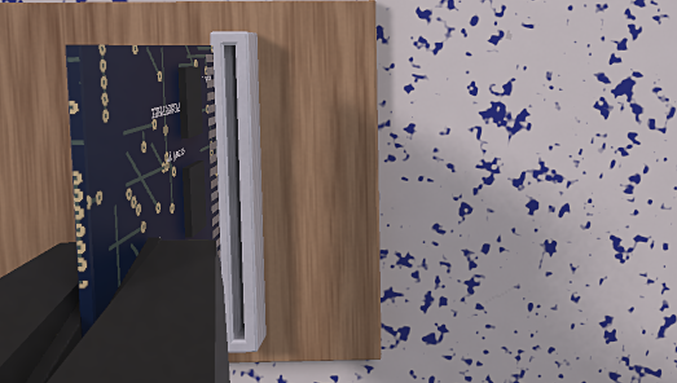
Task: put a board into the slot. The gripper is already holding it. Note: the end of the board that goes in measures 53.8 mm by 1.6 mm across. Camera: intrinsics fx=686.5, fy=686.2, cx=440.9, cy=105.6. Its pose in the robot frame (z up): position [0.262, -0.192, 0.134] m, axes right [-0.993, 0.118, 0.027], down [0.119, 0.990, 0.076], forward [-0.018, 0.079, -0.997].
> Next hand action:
It's lined up and straight, so slide it straight in.
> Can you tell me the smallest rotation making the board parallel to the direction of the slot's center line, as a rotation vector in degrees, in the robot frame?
[1, 0, 0]
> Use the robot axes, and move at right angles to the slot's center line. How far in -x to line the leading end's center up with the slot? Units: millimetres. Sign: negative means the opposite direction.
0.0
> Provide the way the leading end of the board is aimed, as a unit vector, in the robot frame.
[0.00, -0.01, -1.00]
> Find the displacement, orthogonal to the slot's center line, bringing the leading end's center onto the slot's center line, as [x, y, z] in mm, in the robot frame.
[0.0, 0.0, 0.0]
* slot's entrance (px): (233, 195)
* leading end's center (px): (214, 209)
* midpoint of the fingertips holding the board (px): (146, 258)
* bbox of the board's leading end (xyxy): [203, 49, 225, 363]
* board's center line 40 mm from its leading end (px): (100, 298)
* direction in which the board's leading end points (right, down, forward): [-0.03, -0.09, 1.00]
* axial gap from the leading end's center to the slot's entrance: 11.5 mm
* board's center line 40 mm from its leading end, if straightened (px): (100, 295)
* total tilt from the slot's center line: 1°
